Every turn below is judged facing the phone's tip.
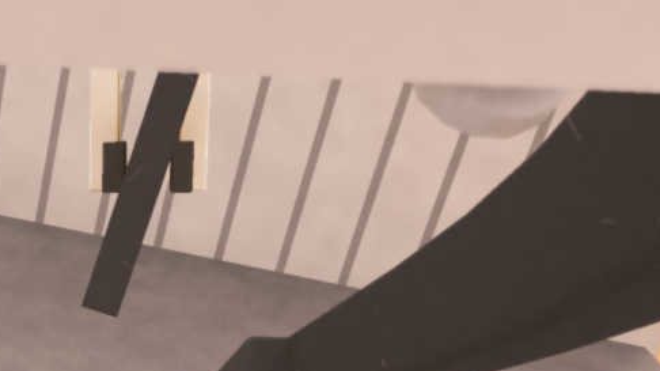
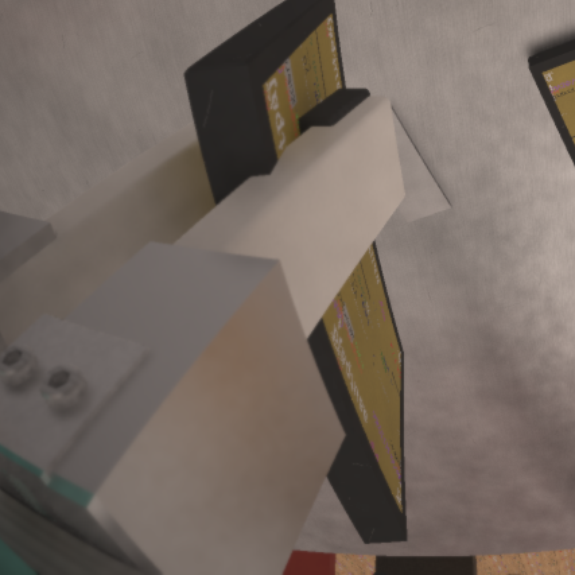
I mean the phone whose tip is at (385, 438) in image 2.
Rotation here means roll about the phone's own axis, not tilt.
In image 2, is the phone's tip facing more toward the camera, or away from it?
away
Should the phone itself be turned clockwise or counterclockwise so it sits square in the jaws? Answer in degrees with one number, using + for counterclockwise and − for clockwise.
17
